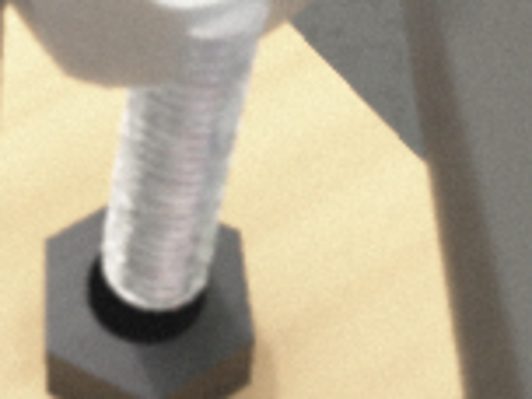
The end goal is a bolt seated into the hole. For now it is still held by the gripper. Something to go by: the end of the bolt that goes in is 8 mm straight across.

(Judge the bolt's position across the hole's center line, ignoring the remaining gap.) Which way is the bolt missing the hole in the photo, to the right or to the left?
It's missing it to the right.
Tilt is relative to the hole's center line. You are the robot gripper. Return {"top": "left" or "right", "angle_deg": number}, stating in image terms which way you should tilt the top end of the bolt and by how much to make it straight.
{"top": "left", "angle_deg": 5.3}
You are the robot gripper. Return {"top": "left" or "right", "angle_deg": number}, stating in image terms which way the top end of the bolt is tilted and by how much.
{"top": "right", "angle_deg": 5.3}
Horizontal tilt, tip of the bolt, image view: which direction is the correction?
Right
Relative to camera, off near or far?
Far
